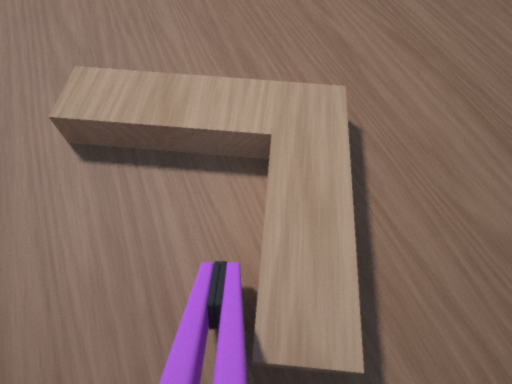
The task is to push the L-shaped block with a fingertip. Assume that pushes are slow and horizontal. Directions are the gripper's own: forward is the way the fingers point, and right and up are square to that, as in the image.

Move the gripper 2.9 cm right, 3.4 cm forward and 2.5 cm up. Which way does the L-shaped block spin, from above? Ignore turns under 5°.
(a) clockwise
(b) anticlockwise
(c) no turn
b

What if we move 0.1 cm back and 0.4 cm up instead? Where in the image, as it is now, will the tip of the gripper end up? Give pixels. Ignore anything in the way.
(220, 264)

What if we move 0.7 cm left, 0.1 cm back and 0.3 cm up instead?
(199, 266)

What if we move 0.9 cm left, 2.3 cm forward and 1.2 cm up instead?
(201, 207)
